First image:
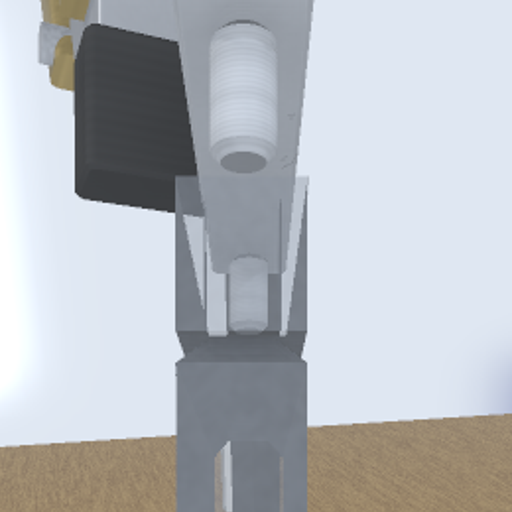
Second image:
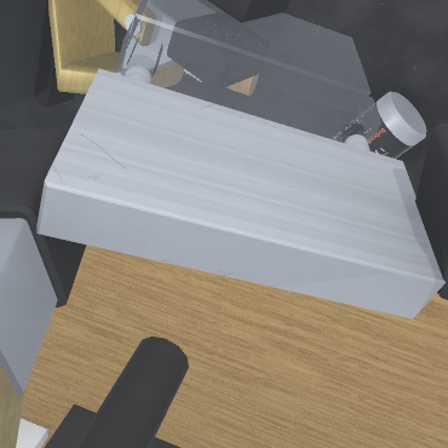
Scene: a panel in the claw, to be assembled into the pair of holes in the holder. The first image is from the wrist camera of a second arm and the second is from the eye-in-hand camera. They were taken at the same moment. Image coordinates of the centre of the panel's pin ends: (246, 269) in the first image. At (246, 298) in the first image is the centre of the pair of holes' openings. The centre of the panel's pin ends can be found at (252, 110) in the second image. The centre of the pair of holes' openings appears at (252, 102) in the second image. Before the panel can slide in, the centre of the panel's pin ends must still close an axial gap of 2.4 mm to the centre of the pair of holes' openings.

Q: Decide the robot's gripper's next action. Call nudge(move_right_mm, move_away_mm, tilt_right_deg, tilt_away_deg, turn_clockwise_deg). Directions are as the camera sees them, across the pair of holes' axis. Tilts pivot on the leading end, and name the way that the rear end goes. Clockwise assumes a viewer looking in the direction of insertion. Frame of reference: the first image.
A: nudge(-0.1, 0.0, 0, 0, 0)
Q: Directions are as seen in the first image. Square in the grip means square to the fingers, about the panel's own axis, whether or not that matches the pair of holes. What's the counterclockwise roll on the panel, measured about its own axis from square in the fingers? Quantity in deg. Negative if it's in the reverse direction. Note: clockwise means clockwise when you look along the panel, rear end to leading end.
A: -21
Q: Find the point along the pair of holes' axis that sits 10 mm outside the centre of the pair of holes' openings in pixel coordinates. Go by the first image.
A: (246, 175)
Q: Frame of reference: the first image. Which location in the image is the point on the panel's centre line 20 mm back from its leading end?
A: (246, 20)
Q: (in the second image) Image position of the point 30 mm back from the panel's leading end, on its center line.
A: (252, 249)
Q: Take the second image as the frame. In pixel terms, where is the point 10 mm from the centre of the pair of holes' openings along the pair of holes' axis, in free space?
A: (252, 137)
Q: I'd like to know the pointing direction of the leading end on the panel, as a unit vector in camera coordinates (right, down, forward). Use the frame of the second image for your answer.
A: [-0.02, -0.60, 0.80]
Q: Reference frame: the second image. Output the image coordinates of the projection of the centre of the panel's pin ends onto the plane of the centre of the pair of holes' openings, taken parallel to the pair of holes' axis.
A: (252, 102)
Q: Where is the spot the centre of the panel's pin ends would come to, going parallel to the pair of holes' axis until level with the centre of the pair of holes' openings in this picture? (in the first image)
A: (246, 299)
